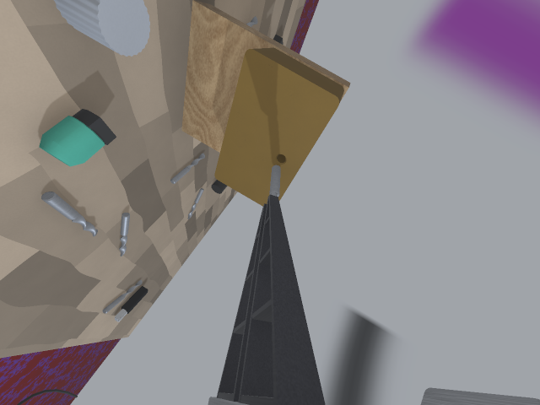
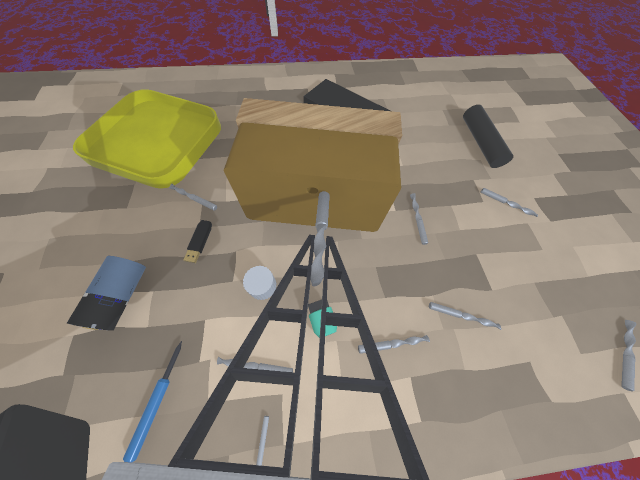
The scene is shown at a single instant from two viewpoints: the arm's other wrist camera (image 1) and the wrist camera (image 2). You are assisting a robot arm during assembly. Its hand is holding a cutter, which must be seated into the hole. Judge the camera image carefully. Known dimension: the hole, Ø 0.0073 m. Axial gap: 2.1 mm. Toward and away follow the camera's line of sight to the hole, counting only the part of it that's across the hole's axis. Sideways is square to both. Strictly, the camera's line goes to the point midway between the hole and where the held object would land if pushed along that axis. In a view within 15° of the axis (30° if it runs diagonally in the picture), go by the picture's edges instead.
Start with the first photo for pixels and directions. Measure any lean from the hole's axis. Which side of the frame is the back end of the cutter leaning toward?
Right

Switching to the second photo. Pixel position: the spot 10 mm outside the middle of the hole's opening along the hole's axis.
(310, 204)

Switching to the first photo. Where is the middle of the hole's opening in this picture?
(281, 159)

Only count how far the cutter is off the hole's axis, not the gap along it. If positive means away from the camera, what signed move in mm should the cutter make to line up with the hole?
-7.9 mm

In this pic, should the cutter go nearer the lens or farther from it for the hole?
Nearer

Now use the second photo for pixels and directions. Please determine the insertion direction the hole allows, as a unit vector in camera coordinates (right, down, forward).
[0.10, -0.89, 0.44]

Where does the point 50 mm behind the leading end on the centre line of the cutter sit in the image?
(319, 253)

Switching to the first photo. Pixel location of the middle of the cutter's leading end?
(276, 168)

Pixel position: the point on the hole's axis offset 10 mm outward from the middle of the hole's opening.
(276, 165)

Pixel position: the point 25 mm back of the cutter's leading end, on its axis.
(274, 189)

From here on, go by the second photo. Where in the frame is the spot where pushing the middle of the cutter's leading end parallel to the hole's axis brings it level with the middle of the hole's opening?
(324, 192)

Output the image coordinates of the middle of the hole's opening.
(312, 191)

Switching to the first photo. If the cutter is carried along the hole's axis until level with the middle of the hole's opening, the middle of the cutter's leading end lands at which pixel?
(277, 166)

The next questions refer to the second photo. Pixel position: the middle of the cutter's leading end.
(324, 195)
